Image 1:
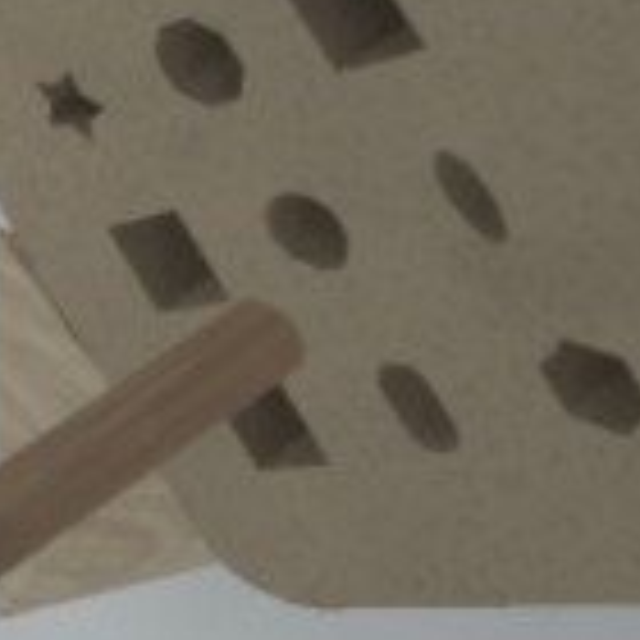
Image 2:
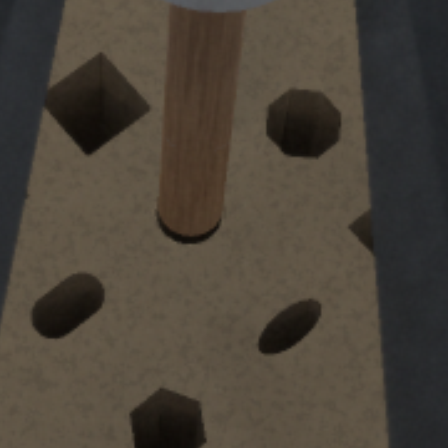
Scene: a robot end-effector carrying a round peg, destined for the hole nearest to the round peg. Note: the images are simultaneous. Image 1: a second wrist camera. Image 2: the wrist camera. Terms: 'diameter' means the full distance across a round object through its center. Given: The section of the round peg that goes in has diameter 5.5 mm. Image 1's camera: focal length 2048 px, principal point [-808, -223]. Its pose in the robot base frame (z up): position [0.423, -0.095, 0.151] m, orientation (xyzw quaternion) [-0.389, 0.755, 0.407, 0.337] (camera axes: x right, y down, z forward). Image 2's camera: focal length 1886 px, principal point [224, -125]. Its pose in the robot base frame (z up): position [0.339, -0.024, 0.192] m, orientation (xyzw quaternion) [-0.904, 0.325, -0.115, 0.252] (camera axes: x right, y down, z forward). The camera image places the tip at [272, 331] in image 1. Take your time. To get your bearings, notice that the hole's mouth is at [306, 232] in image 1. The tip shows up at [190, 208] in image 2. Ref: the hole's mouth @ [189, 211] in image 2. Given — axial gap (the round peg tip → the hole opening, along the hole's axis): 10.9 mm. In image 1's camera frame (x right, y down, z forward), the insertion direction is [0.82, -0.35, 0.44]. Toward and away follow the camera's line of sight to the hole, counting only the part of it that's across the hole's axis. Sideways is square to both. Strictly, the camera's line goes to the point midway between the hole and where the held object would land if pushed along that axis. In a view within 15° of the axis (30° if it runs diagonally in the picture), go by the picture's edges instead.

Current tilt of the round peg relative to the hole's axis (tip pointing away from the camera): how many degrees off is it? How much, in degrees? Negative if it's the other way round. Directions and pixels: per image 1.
-1
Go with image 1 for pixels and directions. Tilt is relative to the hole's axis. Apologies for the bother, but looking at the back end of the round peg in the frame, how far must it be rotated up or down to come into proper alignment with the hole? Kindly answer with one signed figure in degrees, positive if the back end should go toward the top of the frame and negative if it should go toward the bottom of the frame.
-3°
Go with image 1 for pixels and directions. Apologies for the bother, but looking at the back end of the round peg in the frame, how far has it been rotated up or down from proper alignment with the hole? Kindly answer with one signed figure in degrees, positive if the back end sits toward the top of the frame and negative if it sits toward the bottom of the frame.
+3°
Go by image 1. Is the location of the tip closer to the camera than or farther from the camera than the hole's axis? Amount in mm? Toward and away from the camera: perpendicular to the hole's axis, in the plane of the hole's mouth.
2.0 mm closer
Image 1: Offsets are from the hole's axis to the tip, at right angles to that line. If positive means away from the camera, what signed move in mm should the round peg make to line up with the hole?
+2.0 mm
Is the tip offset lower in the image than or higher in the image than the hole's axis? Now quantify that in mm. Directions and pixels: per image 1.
3.7 mm lower
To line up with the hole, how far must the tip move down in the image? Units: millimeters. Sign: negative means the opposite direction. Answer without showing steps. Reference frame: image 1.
-3.7
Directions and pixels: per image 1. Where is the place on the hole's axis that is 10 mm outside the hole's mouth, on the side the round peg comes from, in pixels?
[224, 295]
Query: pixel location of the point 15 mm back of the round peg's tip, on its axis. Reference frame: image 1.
[129, 430]
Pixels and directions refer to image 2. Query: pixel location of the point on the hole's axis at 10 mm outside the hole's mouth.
[192, 168]
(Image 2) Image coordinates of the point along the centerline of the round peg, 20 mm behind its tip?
[199, 97]
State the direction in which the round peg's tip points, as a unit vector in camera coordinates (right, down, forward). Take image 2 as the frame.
[-0.05, 0.57, 0.82]
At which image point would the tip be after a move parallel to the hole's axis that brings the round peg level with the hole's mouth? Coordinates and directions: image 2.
[186, 254]
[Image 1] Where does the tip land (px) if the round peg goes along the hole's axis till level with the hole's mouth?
[362, 260]
